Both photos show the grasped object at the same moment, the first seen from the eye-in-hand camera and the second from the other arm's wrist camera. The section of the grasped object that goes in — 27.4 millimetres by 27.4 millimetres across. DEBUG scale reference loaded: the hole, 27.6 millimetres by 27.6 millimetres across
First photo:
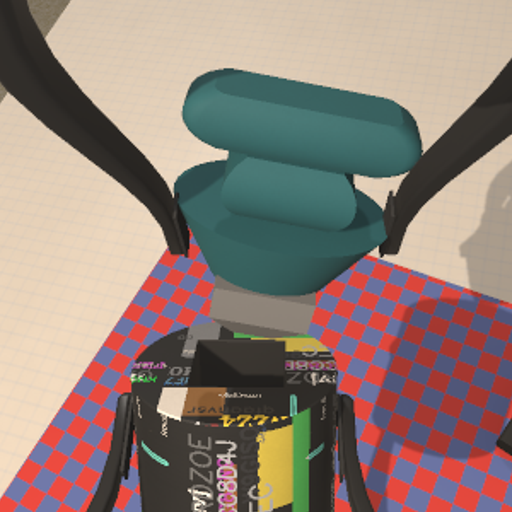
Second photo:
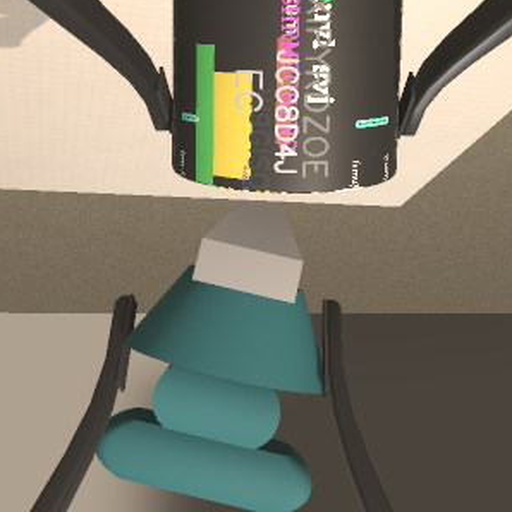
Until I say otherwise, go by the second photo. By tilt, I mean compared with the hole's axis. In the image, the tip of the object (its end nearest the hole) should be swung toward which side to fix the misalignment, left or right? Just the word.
left
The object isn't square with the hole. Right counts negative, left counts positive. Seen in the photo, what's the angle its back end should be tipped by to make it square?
-12°
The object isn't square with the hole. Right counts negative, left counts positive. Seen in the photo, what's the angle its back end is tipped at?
12°
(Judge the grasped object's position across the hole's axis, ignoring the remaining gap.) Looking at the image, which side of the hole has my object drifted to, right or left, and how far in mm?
Left, 5 mm
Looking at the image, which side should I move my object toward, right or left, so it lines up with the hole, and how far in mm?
Right, 5 mm
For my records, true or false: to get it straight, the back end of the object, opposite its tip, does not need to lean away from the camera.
False
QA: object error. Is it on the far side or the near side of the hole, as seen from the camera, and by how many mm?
Far side, 2 mm
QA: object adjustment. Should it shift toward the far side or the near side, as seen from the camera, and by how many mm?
Near side, 2 mm
